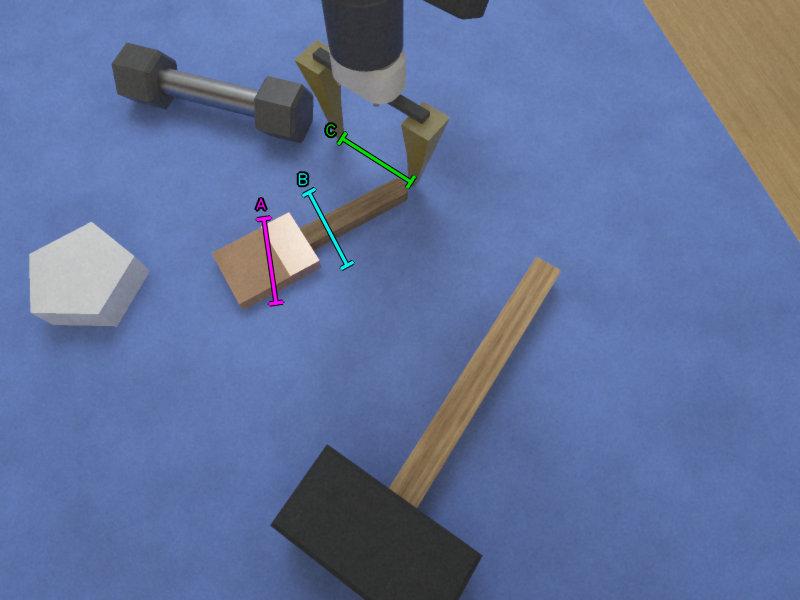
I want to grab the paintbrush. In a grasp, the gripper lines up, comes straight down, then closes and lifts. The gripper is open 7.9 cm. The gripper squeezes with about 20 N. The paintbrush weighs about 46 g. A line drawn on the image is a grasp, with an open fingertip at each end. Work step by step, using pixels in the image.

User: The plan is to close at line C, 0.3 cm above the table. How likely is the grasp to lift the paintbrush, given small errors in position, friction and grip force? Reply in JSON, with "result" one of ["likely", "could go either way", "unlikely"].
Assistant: Open fingertips: (342, 138) and (410, 181)
Way in: clear.
Between the pads: nothing. They close 0.4 cm to the side of it.
Answer: {"result": "unlikely"}
